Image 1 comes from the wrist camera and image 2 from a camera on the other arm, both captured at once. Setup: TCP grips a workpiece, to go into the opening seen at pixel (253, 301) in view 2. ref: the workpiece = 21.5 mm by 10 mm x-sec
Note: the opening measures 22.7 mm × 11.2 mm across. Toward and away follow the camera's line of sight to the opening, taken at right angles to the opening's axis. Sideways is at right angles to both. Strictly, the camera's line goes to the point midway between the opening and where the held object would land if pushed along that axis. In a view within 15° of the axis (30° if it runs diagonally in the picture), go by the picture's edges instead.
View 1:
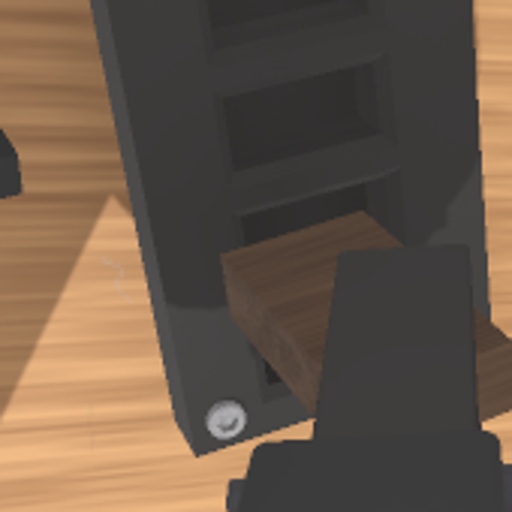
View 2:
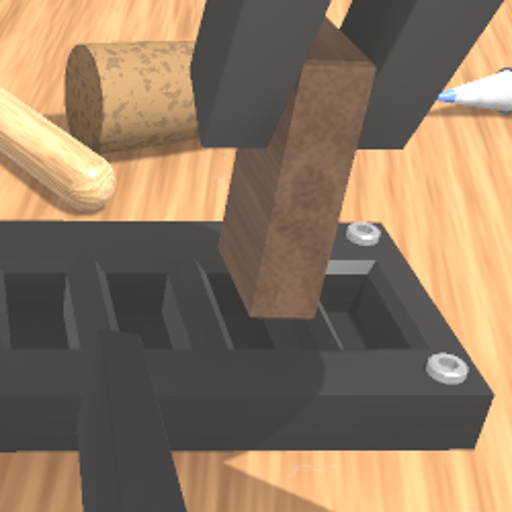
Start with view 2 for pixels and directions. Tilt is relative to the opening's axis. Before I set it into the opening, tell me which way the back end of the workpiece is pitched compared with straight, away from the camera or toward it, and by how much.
Away from the camera by 3°
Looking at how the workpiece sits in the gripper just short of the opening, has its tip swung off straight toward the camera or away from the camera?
Its tip has swung 3° toward the camera.
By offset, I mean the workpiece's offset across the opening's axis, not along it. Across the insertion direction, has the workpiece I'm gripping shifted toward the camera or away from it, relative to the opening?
It has shifted toward the camera.
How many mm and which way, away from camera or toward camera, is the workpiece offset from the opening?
8 mm toward the camera.
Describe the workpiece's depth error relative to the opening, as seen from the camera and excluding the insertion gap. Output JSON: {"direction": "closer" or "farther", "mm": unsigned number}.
{"direction": "closer", "mm": 8}
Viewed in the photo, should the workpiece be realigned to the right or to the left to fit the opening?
Left
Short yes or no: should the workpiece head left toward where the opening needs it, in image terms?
Yes
